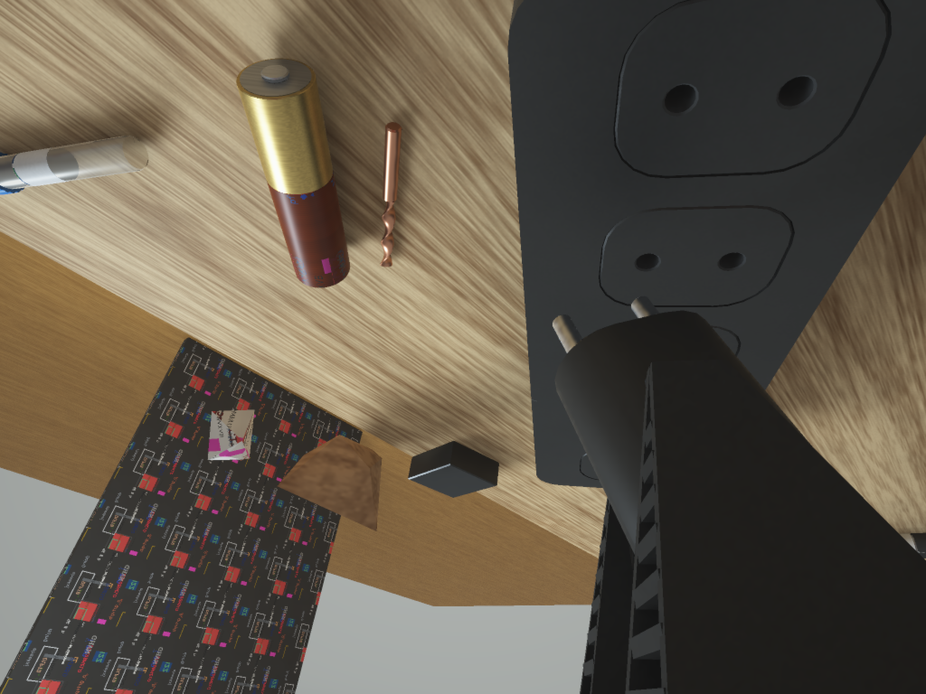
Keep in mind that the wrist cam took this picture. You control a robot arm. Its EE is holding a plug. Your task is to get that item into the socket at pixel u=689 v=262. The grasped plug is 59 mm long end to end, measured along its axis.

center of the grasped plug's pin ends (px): (600, 311)
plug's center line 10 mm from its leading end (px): (619, 340)
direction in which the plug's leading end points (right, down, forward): [-0.23, -0.69, 0.68]
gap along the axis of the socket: 15.9 mm
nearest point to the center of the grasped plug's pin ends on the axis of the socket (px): (697, 313)

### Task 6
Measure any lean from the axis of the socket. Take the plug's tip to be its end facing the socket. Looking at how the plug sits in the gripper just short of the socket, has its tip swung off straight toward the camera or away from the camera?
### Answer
Its tip has swung 3° away from the camera.

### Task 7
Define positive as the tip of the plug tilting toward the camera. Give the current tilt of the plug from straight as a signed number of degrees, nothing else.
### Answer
-3

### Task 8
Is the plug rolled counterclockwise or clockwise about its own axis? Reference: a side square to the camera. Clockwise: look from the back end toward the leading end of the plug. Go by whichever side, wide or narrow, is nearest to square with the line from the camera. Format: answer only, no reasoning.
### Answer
clockwise

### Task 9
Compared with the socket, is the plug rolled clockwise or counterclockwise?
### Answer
clockwise

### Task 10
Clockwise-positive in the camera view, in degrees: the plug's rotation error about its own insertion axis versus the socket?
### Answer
4°

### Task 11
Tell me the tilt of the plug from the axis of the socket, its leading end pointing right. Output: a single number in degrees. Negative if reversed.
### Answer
-23

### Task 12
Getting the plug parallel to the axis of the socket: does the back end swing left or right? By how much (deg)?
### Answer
left, 23°
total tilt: 23°
